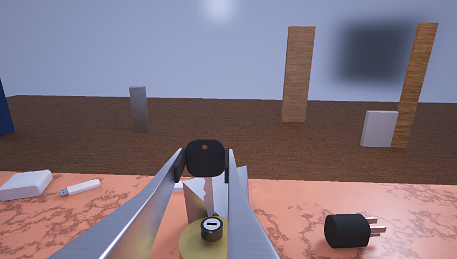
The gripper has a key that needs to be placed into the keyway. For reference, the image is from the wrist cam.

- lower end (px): x=209, y=216
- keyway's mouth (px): x=211, y=223
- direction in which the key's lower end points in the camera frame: [0.05, 0.97, 0.23]
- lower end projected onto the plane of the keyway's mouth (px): x=210, y=230
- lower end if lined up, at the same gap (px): x=211, y=209

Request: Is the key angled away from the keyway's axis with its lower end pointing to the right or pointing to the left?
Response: right

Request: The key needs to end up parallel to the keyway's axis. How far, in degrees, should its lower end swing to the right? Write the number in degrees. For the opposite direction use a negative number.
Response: -3

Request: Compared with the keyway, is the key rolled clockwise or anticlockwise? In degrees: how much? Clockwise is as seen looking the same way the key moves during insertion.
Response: Can't tell exactly from this view: probably between 21° clockwise and 17° anticlockwise. A closer look or another angle would help.

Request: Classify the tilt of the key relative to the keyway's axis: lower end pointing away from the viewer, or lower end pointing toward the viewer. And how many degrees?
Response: toward, 5°

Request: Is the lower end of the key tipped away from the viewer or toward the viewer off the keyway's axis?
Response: toward

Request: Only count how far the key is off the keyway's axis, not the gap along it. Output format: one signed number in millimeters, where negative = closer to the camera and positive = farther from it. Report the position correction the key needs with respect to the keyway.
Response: 7.1

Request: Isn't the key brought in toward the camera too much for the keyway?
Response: Yes
